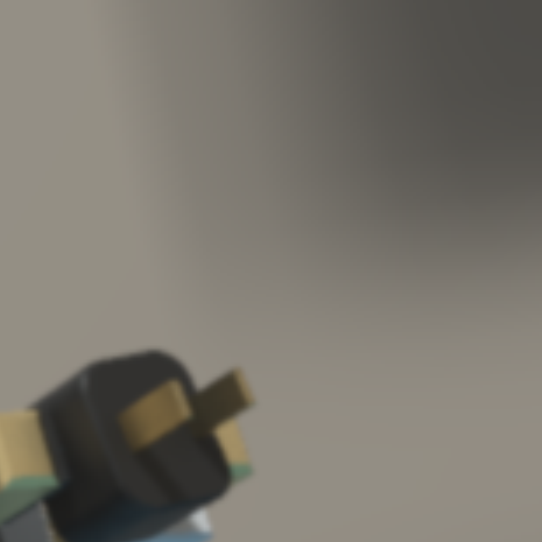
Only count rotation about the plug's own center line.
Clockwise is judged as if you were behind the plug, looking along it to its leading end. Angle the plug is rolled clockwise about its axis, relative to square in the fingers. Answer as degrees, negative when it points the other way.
7
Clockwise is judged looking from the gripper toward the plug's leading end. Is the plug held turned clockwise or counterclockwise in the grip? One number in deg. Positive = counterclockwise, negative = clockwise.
-7
